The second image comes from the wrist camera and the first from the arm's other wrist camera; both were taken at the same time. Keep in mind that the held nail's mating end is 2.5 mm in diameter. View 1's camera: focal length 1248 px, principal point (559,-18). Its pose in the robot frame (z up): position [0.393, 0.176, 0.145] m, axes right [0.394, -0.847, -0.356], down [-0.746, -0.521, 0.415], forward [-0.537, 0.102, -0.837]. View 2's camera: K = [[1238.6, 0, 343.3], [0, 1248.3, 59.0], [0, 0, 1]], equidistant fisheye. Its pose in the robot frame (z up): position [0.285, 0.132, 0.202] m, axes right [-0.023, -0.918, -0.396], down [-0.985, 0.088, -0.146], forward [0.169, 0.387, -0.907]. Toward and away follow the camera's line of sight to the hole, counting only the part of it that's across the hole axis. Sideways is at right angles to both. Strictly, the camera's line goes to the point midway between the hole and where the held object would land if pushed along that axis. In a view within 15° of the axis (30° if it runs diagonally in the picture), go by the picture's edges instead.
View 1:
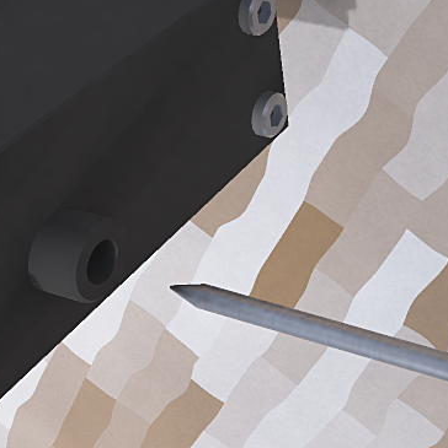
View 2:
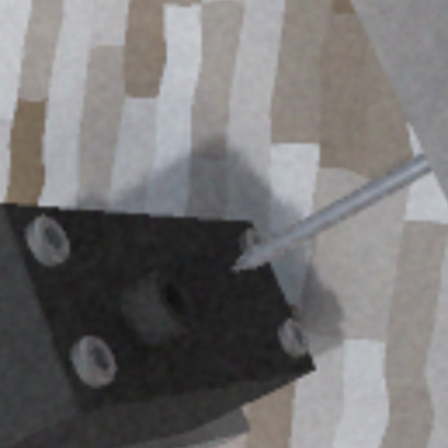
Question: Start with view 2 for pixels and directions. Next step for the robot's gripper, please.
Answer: It's lined up and straight, so slide it straight in.
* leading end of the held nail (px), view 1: (170,287)
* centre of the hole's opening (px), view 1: (102,261)
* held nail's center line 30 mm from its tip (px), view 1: (433,362)
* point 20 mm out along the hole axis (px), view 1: (265,307)
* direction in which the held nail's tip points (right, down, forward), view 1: [-0.93, -0.16, 0.32]
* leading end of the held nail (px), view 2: (230,270)
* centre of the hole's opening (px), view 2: (176,298)
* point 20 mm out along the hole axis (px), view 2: (303,228)
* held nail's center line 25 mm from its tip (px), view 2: (398,178)
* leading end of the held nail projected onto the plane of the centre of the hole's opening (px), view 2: (175,300)
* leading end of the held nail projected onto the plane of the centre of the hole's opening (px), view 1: (99,266)

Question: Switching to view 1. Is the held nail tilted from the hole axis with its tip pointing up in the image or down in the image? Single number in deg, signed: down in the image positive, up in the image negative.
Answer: 0

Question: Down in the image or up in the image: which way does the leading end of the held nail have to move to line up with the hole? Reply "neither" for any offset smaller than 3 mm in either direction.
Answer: neither
